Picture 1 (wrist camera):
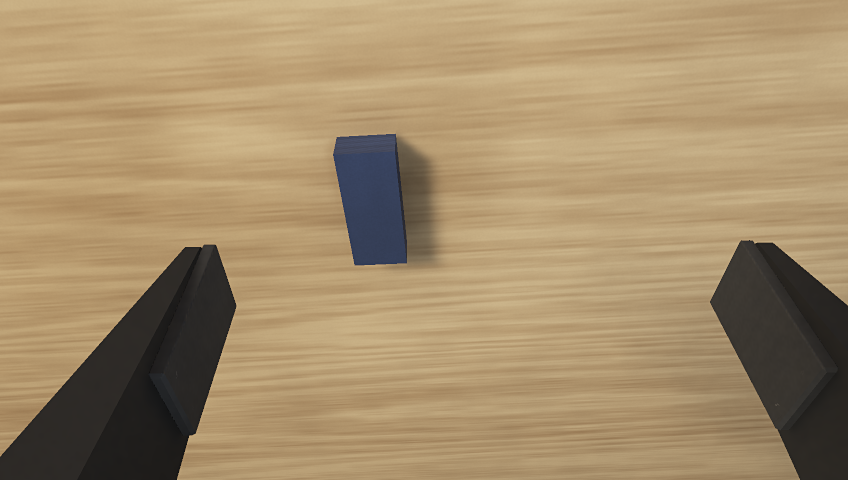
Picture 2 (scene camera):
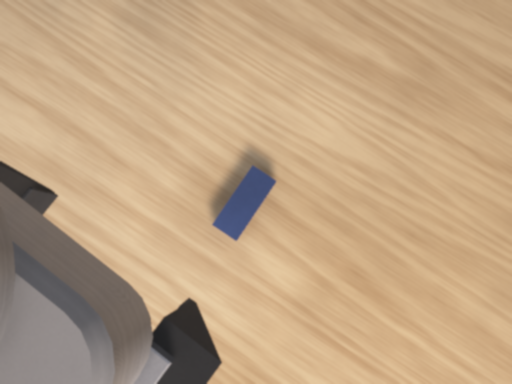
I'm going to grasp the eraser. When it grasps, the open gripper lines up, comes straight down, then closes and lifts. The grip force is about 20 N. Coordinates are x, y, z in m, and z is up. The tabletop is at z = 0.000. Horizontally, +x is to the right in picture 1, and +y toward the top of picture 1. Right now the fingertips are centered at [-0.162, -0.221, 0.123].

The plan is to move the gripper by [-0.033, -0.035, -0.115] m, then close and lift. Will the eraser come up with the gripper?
No.

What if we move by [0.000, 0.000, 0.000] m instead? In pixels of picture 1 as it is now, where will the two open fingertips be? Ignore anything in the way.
[228, 275] and [724, 271]

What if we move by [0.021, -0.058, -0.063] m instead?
[376, 263] and [647, 261]
